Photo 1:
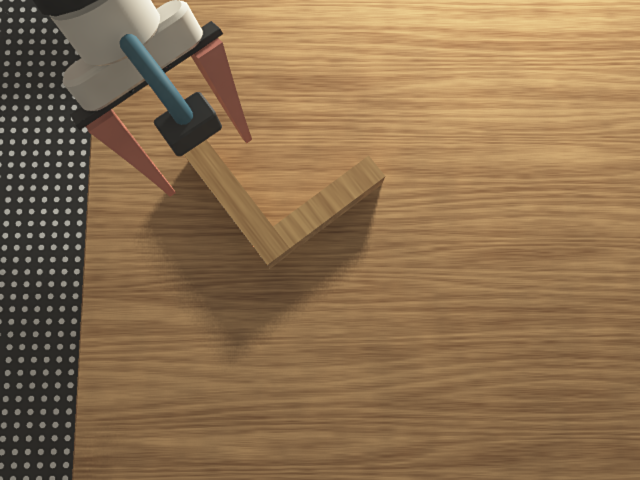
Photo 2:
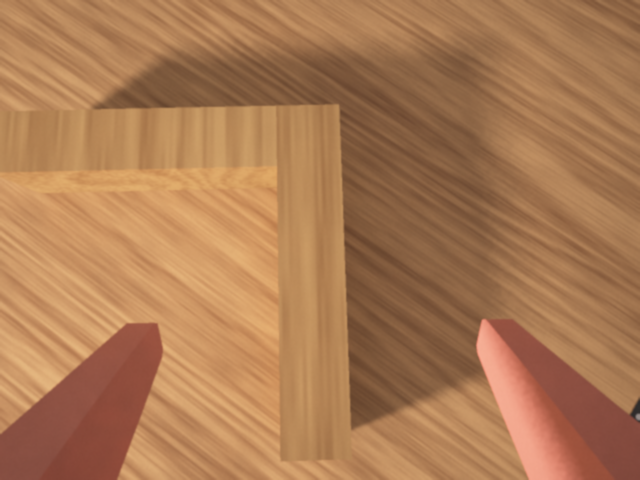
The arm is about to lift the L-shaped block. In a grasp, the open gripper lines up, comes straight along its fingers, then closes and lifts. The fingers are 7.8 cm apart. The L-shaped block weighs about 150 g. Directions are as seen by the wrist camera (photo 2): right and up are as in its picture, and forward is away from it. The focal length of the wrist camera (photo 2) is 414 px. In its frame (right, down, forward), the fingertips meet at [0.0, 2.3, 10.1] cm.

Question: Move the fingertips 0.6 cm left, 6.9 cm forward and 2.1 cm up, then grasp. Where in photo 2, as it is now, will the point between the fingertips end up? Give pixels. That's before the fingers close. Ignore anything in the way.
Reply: [305, 245]

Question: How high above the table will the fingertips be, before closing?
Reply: 3.7 cm

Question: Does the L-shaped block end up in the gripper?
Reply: No

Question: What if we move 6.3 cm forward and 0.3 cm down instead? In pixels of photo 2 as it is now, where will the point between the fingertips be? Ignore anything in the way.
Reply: [320, 306]

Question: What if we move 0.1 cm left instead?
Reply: [317, 334]
